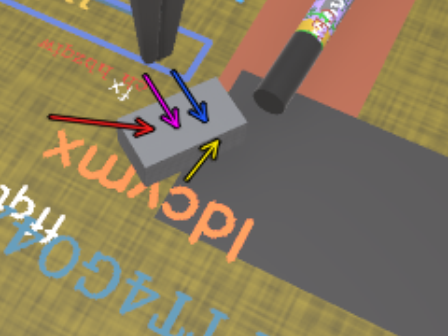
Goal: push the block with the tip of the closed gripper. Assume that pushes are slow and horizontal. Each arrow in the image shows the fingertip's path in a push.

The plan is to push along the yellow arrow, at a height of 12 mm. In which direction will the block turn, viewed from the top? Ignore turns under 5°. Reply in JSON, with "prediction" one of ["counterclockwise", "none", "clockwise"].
{"prediction": "counterclockwise"}
